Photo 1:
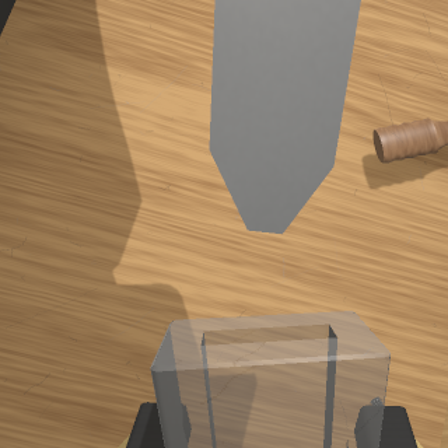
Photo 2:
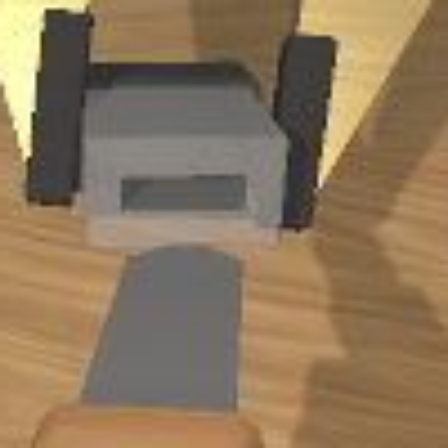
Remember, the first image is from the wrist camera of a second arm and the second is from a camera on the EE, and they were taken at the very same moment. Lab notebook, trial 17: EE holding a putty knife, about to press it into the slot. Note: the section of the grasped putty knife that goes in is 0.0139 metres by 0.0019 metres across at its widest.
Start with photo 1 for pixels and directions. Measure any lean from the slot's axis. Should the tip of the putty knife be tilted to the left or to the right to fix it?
The tip should be tilted to the right.
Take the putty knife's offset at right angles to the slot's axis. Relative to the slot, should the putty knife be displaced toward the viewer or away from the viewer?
Toward the viewer
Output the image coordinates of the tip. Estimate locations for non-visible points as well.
(264, 231)
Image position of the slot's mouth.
(268, 334)
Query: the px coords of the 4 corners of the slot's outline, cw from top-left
(203, 331), (329, 324), (337, 337), (200, 345)
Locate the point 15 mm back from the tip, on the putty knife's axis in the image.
(279, 84)
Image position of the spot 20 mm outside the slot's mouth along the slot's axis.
(263, 155)
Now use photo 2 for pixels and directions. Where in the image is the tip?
(187, 248)
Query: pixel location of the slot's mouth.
(183, 193)
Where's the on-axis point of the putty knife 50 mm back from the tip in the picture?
(157, 405)
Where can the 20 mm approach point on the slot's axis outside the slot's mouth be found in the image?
(196, 234)
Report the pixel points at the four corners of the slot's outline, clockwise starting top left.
(121, 176), (247, 175), (244, 210), (120, 210)
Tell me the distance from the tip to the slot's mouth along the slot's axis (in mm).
12 mm
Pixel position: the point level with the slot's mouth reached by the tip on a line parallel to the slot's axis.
(180, 223)
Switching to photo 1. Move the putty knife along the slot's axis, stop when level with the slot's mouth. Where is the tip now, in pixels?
(267, 322)
